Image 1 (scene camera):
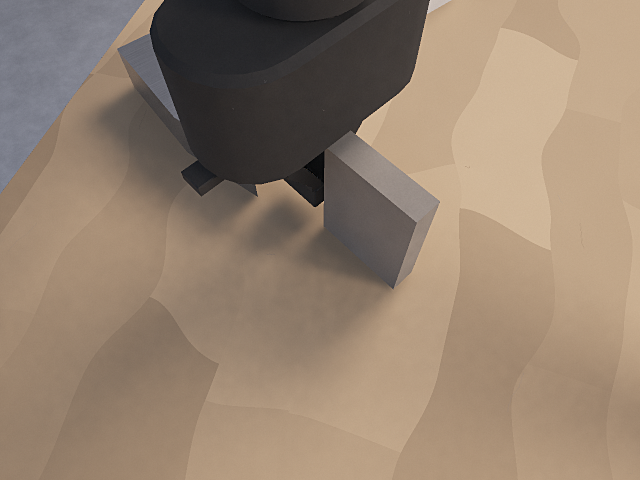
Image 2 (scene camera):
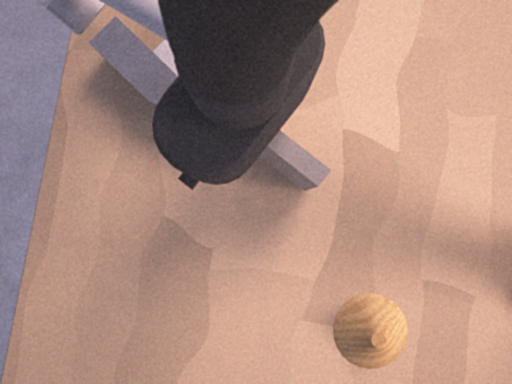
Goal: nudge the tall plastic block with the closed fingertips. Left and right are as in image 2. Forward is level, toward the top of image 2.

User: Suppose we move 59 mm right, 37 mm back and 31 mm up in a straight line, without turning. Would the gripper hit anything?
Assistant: Yes.
